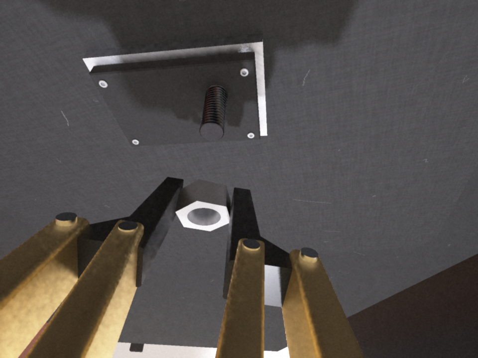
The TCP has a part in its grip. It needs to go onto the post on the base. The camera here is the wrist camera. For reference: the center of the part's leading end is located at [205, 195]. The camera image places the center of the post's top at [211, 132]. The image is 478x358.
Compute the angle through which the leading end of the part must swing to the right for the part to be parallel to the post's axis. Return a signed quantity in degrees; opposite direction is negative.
4
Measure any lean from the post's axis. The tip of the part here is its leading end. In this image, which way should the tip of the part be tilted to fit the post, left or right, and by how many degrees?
Right, 4 degrees
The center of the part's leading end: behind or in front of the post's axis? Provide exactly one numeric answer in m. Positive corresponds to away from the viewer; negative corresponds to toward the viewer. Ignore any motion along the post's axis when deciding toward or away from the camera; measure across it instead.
0.0034
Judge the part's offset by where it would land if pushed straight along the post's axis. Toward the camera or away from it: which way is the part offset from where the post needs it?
Away
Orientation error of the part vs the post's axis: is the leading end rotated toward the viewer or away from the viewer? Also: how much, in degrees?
2° away
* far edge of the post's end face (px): [210, 141]
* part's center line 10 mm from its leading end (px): [204, 216]
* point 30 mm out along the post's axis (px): [204, 183]
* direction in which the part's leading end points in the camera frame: [-0.03, -0.77, 0.63]
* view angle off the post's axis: 44°
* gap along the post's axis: 0.0335 m
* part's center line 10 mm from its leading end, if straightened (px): [202, 217]
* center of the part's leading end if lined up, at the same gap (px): [203, 190]
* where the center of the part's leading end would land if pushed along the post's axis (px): [212, 137]
